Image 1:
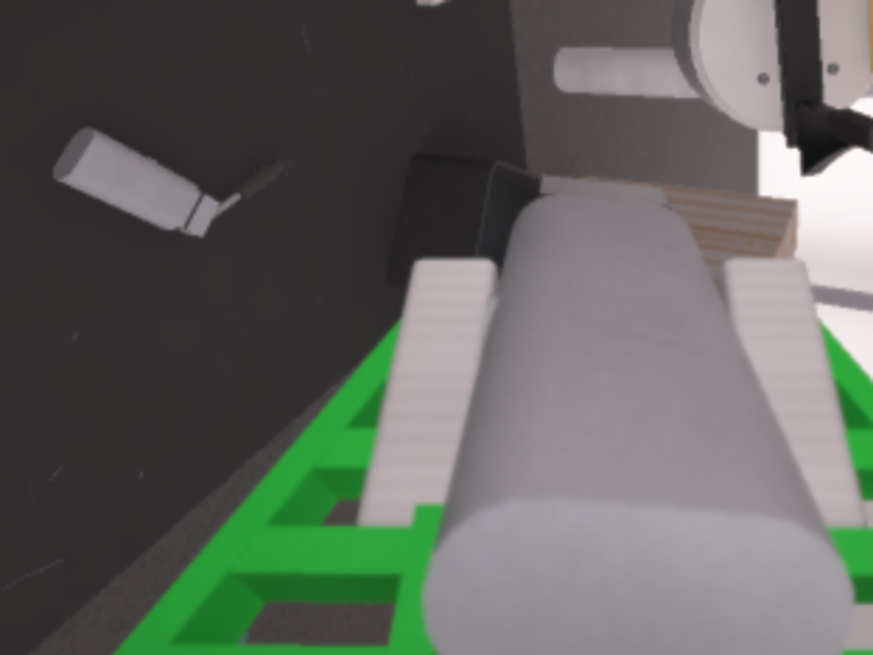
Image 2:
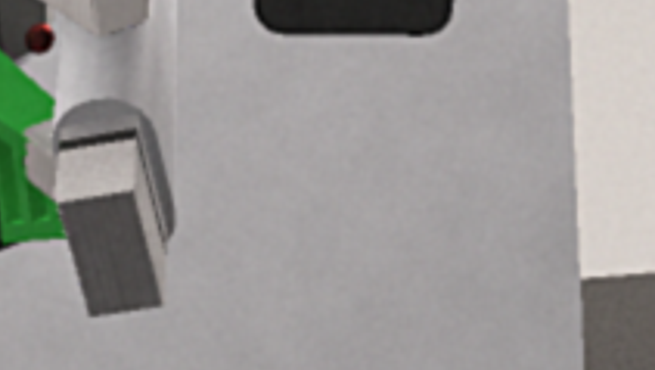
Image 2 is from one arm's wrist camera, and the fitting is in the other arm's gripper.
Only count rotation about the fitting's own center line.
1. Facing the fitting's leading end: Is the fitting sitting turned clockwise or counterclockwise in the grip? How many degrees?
7° counterclockwise
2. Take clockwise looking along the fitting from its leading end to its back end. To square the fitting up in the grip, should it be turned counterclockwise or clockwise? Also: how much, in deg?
7° clockwise
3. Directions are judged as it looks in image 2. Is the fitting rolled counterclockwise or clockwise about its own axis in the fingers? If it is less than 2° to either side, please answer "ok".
counterclockwise
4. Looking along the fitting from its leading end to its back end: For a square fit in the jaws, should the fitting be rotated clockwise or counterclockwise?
clockwise
